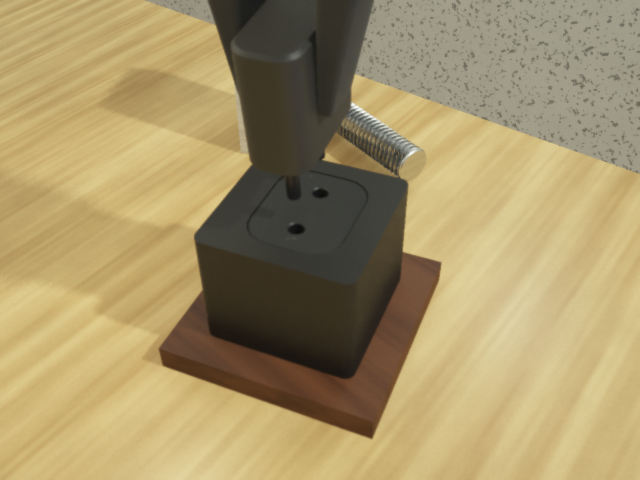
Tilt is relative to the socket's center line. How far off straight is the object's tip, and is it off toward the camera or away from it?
5°, away from the camera

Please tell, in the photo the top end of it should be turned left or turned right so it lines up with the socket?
right

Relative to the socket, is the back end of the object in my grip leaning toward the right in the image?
No

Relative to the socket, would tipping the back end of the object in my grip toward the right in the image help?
Yes

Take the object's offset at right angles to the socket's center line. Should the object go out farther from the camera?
No

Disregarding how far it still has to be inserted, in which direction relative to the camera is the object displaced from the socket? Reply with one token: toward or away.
away
